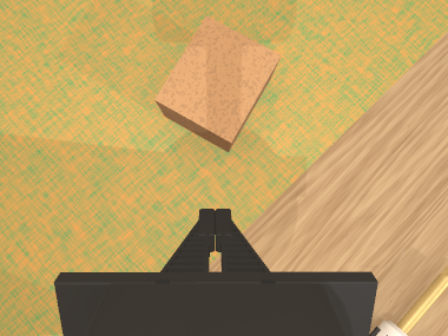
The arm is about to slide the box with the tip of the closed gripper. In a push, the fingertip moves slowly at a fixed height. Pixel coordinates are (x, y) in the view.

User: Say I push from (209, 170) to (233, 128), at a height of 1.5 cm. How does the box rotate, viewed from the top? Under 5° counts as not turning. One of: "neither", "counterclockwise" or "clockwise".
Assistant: counterclockwise
